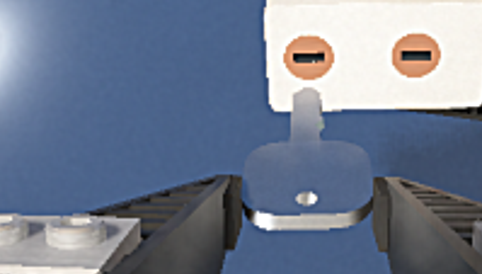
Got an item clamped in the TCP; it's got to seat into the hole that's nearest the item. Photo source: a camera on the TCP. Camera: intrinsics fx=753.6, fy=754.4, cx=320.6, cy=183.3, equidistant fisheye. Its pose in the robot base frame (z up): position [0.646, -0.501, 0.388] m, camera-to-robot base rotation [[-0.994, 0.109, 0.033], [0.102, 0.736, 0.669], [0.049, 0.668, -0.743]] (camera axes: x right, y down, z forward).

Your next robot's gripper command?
It's lined up and straight, so push it straight in.
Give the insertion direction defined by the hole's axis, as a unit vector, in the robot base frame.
[-0.02, 0.12, -0.99]
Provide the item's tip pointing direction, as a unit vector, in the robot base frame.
[-0.03, 0.12, -0.99]
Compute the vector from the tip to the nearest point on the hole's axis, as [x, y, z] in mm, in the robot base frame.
[-0.1, 0.2, 0.0]
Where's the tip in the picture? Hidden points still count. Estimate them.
[308, 91]
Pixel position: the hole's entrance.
[308, 57]
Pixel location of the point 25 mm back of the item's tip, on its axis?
[307, 146]
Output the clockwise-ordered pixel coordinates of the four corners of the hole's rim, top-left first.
[293, 53], [323, 52], [324, 62], [293, 63]
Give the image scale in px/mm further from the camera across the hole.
3.4
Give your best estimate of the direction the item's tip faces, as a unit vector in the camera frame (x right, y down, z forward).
[-0.01, -0.58, 0.82]
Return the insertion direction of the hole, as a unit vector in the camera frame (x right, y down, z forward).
[-0.01, -0.57, 0.82]
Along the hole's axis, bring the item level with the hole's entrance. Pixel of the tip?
[308, 57]
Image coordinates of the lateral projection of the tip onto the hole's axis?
[308, 92]
